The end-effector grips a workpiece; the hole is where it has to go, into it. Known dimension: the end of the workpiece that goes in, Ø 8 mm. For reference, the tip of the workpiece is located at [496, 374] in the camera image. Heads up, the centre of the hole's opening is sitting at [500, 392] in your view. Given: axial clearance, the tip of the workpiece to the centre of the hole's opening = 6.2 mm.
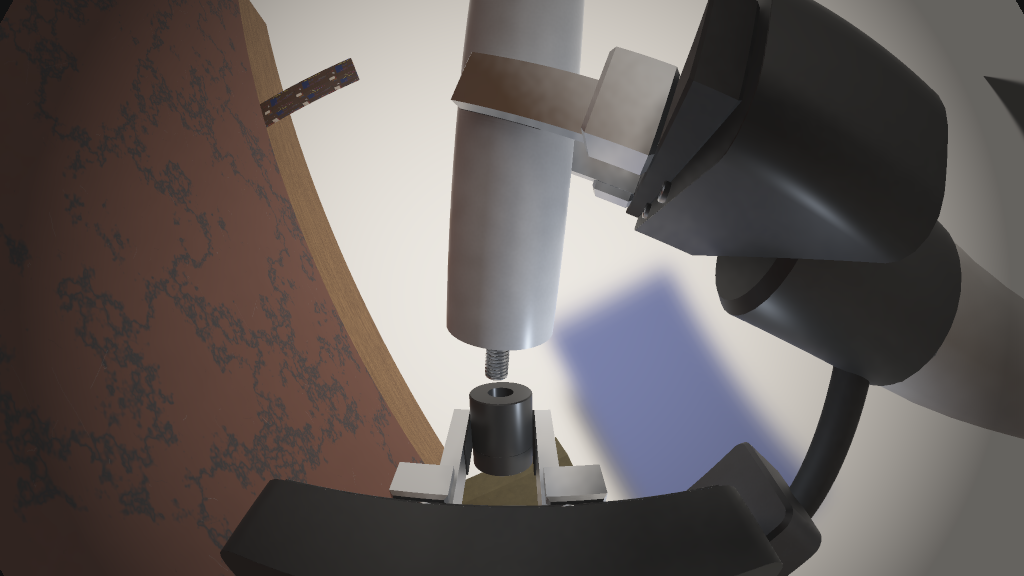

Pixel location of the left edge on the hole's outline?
[487, 392]

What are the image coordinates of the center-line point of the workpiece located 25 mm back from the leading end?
[501, 306]

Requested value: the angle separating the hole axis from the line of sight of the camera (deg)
68.5

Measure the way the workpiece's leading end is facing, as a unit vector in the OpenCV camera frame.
[-0.08, 0.94, 0.34]

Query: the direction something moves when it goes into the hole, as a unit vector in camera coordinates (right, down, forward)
[0.02, 0.99, 0.11]

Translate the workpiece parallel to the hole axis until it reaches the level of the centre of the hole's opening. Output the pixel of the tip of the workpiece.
[496, 391]

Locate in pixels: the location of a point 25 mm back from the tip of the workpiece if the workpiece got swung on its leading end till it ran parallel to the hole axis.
[493, 301]

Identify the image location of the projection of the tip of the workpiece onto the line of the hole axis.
[500, 375]

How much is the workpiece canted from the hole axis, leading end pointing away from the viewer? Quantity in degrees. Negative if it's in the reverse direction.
13.7

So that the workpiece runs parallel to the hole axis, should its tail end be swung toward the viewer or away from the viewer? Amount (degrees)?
13.7 deg away

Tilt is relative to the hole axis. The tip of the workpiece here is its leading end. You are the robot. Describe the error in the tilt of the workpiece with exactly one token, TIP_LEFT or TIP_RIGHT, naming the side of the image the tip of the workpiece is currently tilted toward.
TIP_LEFT

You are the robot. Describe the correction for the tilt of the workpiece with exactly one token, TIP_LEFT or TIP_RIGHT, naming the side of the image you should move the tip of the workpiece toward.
TIP_RIGHT

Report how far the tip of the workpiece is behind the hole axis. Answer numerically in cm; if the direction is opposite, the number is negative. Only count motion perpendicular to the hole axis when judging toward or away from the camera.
0.04

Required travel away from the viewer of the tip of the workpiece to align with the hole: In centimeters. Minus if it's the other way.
-0.04

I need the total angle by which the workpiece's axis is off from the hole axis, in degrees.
14.6
